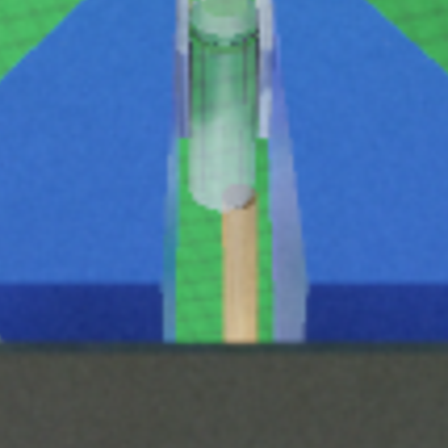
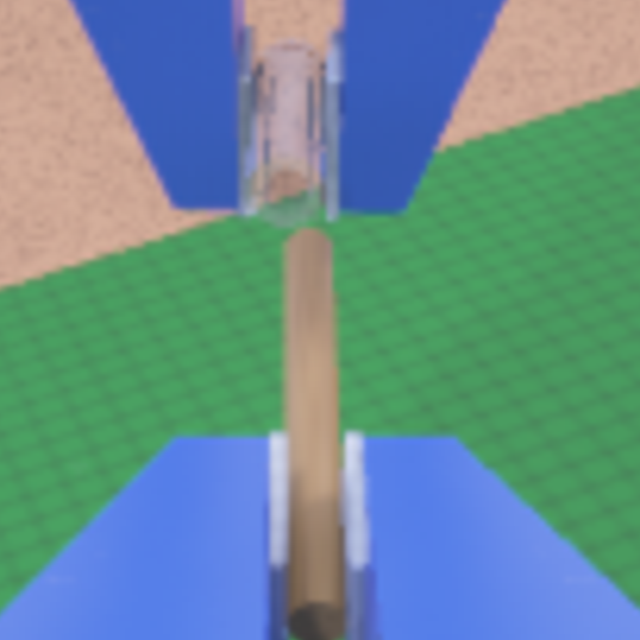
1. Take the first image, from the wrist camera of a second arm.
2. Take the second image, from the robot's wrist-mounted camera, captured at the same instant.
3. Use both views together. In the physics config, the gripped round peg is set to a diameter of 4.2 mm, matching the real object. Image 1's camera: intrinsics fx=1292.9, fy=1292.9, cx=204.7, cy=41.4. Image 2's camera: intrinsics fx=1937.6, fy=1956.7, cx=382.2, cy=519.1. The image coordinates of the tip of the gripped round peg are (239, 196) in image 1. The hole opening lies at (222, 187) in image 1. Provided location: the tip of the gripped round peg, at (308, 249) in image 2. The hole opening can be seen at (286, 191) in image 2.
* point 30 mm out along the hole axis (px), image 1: (220, 353)
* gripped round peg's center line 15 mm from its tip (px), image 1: (240, 278)
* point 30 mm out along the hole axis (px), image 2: (278, 375)
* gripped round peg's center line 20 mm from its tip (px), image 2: (311, 377)
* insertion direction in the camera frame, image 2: [-0.02, -0.60, 0.80]
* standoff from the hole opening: 4.6 mm
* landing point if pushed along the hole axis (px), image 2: (309, 223)
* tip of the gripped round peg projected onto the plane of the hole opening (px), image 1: (240, 168)
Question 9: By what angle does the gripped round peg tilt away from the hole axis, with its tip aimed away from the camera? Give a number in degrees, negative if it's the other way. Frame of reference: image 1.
-1
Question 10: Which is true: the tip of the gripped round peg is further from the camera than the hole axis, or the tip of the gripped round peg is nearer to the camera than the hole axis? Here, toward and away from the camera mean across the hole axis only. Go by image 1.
further
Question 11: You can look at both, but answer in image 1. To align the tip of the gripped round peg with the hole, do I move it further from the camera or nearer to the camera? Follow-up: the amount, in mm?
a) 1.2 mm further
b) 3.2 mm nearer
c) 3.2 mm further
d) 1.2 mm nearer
b
